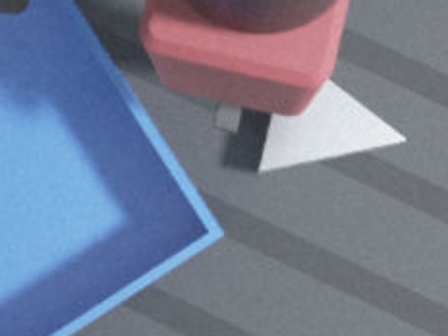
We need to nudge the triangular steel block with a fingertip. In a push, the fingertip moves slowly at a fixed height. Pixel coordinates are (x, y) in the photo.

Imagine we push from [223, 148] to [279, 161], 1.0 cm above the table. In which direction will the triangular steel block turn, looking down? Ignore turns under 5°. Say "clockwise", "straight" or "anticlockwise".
anticlockwise
